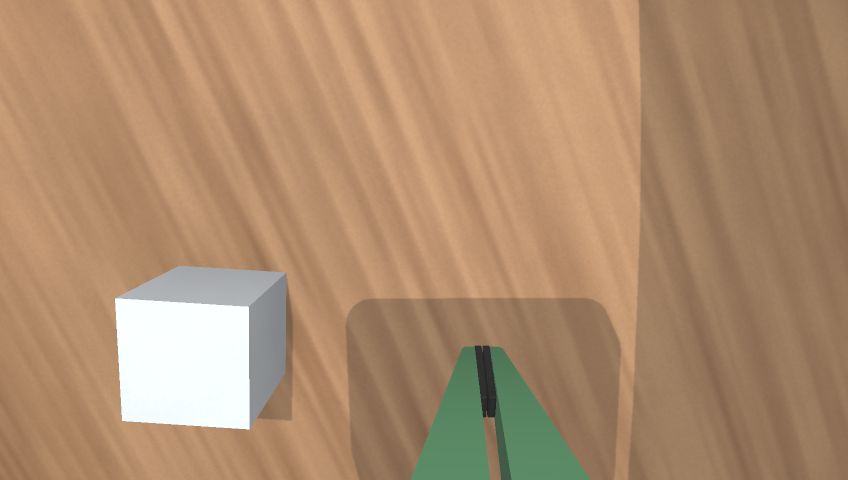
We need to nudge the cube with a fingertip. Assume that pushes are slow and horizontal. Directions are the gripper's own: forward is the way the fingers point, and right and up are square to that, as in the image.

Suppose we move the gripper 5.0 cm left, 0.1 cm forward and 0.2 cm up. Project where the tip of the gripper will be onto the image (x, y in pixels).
(255, 343)

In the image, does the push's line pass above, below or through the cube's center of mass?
Through it

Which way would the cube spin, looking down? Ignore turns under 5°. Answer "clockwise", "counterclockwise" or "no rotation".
no rotation
